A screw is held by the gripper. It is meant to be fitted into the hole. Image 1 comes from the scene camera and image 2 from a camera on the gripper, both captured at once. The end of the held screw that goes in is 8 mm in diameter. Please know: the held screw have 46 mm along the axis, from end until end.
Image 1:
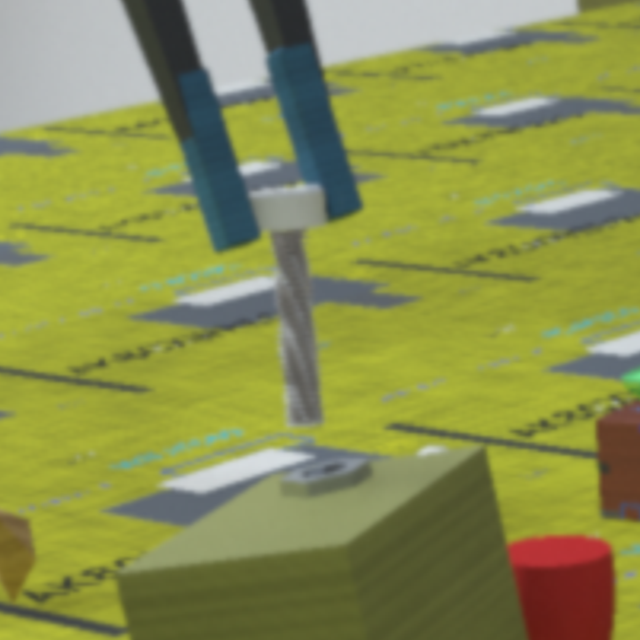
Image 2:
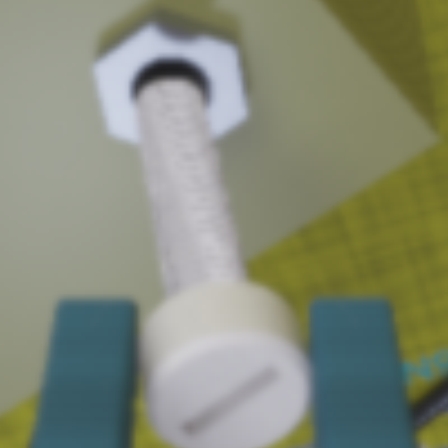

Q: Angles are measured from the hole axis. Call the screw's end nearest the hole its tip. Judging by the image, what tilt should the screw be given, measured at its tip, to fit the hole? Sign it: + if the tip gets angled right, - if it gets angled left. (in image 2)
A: 8°
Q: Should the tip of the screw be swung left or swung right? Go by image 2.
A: It should be swung right.
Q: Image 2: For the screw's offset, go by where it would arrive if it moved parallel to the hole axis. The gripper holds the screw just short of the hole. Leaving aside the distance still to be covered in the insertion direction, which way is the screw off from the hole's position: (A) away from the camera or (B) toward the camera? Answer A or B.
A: B
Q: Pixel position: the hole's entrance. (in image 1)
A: (324, 470)
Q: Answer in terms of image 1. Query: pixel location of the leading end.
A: (305, 424)
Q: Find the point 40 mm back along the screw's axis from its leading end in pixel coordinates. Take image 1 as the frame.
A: (287, 222)
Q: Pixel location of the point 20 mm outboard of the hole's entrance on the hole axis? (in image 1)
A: (301, 371)
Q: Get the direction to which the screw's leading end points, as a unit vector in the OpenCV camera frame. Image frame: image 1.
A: [0.08, 0.99, 0.13]
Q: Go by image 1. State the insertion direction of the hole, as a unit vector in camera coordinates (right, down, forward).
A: [0.21, 0.96, 0.19]
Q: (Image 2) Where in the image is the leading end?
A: (169, 108)
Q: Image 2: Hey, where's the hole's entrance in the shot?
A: (171, 91)
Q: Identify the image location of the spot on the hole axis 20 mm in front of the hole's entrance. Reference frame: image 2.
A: (167, 196)
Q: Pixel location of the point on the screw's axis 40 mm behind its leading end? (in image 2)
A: (221, 354)
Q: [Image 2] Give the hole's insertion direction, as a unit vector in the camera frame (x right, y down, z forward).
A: [0.00, -0.67, 0.75]
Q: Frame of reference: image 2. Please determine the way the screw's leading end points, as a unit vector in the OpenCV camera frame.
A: [-0.14, -0.67, 0.73]
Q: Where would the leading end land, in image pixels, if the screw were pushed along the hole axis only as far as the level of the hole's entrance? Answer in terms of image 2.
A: (171, 63)
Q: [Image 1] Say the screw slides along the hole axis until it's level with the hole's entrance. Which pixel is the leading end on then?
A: (315, 468)
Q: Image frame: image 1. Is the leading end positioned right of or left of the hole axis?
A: left
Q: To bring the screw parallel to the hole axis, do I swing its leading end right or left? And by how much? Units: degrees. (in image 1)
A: right, 7 degrees
